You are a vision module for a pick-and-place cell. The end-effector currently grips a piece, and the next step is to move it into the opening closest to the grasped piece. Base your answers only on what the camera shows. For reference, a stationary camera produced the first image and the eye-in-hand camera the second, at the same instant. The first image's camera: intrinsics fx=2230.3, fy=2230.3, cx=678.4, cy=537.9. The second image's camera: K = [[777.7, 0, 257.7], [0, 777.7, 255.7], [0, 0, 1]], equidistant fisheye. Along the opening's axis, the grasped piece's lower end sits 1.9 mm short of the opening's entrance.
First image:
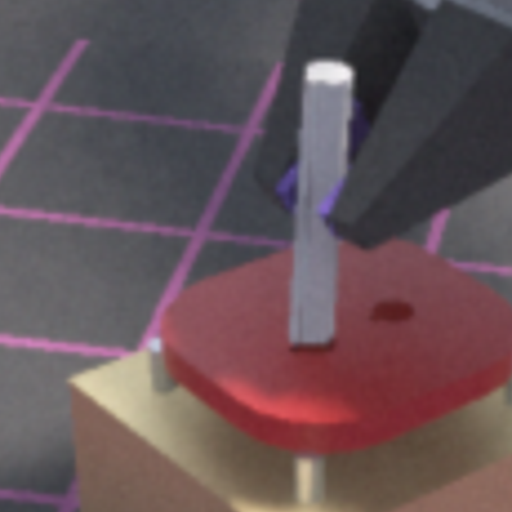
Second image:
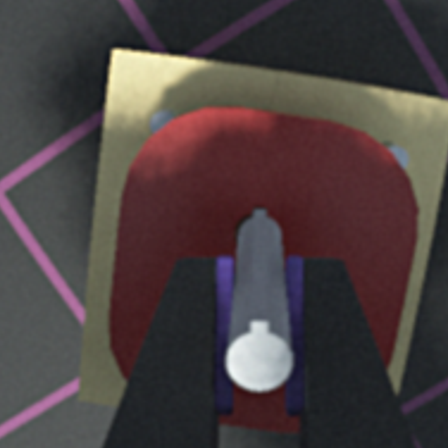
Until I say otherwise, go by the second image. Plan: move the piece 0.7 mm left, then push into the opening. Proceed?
Not yet. Tilt the piece's tail end 3° up in the image, pivoting on its tip. Roll it 9° clockwise, as seen from its tail end. Then make that move, and guide it straight in.
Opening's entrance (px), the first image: [315, 342]
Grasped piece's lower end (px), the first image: [312, 332]
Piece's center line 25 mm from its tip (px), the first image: [319, 214]
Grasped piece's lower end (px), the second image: [259, 236]
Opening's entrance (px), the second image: [256, 234]
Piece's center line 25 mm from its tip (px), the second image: [259, 282]
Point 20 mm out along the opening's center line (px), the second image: [258, 262]
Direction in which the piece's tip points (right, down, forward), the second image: [0.00, -0.30, 0.95]
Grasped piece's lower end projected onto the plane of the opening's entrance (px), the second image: [259, 234]
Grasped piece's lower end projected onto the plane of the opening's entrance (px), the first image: [312, 341]
